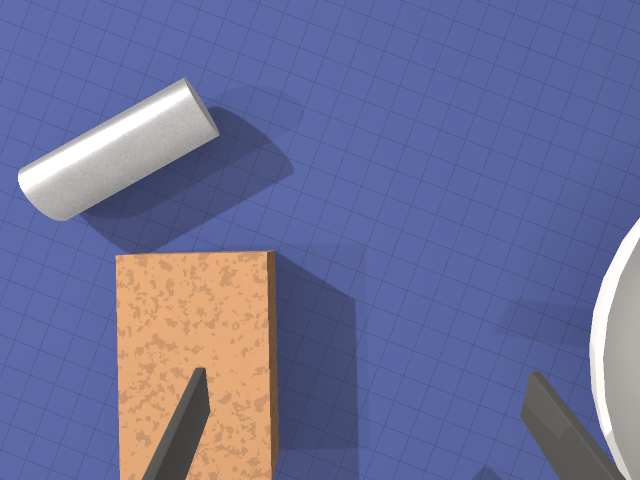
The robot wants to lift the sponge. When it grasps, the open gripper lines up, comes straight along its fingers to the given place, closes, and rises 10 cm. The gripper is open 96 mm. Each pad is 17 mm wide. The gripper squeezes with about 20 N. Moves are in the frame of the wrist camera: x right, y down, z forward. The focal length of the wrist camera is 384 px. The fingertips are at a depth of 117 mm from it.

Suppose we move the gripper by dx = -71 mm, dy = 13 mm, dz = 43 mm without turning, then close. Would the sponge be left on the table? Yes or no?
Yes

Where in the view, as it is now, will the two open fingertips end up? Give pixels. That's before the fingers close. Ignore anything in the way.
[68, 379] and [297, 382]

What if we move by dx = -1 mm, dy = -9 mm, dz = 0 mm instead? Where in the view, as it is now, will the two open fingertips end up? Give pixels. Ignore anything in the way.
[206, 358] and [521, 362]

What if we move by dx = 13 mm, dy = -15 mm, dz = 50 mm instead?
[272, 309] and [492, 311]
